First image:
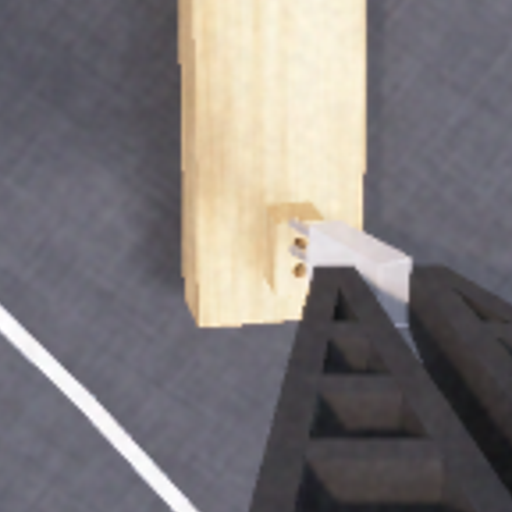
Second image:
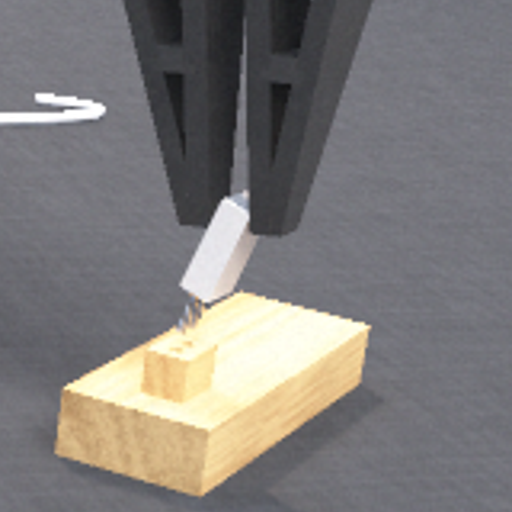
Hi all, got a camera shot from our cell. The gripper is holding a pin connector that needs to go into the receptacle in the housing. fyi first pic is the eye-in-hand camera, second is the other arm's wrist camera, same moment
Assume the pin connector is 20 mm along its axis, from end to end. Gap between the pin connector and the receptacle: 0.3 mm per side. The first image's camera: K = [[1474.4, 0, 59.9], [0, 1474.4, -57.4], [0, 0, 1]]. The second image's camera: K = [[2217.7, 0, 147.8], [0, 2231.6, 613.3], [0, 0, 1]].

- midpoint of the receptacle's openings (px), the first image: (300,258)
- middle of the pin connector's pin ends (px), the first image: (293,236)
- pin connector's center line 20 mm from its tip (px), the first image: (392,294)
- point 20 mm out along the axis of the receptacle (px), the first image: (348,329)
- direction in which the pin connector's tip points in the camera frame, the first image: [-0.43, -0.15, 0.89]
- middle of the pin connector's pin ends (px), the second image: (185,328)
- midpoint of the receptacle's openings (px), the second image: (182,346)
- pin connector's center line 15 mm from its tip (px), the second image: (232,236)
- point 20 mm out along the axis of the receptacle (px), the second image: (202,203)
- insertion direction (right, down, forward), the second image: [-0.13, 0.90, 0.42]
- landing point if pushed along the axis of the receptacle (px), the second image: (184,337)
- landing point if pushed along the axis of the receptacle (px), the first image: (290,232)
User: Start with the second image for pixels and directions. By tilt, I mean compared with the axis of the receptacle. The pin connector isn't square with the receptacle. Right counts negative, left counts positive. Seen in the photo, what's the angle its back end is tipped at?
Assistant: -17°
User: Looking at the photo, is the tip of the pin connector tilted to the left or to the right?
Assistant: To the left.
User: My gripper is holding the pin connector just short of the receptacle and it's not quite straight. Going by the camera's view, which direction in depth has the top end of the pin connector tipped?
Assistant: Toward the camera
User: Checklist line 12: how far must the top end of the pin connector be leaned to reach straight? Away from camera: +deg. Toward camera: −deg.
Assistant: 6°
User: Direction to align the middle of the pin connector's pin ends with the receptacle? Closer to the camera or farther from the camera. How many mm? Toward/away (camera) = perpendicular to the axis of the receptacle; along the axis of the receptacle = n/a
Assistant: closer, 3.9 mm
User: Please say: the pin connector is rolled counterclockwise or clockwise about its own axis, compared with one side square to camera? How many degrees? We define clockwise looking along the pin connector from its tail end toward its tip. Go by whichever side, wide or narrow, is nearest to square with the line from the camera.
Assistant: Can't tell exactly from this view: somewhere between 54° clockwise and 11° clockwise. A closer look or another angle would help.
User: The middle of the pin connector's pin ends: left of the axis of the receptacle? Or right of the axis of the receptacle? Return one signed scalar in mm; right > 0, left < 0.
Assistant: 0.1
